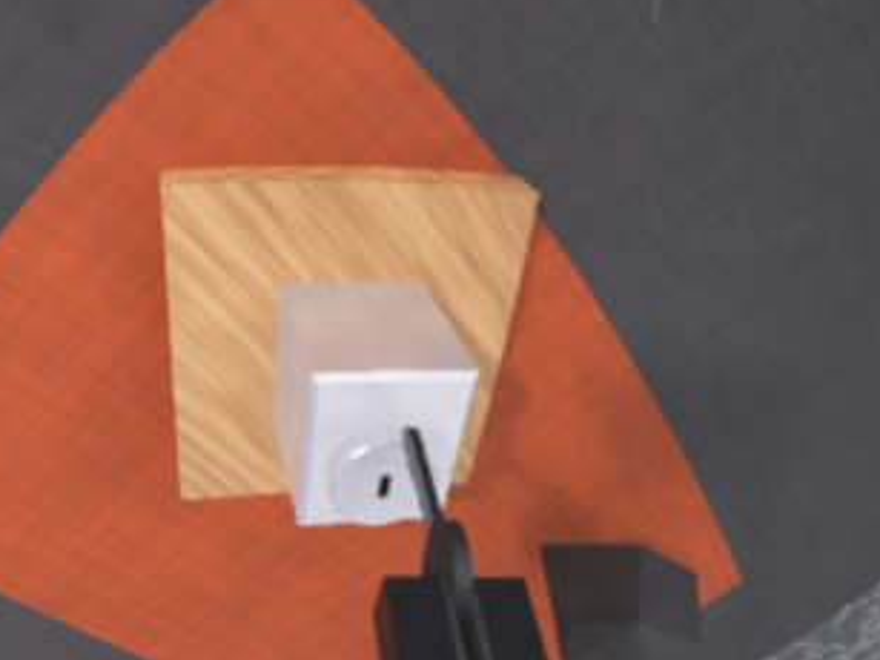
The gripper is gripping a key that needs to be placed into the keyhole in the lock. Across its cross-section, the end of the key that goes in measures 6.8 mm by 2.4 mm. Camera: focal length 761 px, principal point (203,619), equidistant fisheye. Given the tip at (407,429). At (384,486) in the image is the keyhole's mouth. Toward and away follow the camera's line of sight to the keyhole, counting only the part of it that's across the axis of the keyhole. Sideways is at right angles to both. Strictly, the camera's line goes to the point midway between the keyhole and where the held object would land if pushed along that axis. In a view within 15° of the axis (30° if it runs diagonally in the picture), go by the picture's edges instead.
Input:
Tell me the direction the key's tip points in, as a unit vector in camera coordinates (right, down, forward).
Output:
[0.00, -0.82, 0.57]
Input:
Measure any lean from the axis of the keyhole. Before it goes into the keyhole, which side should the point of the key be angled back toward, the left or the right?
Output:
It should be angled back toward the left.
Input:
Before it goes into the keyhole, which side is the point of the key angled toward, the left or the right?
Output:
It's angled toward the right.
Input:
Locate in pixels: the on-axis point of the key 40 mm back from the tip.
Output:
(443,568)
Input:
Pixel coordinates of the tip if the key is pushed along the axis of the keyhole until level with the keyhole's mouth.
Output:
(405,425)
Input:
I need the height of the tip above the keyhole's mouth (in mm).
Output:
1.6 mm
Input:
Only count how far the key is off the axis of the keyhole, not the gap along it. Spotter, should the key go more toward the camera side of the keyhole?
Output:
No
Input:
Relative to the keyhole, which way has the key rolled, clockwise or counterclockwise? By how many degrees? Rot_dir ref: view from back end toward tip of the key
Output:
Can't tell exactly from this view: probably between 28 deg clockwise and 6 deg counterclockwise. I'd look again from closer, or from another side.
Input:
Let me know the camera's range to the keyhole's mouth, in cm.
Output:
18.7 cm
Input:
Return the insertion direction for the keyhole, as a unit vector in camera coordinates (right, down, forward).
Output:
[-0.08, -0.79, 0.61]
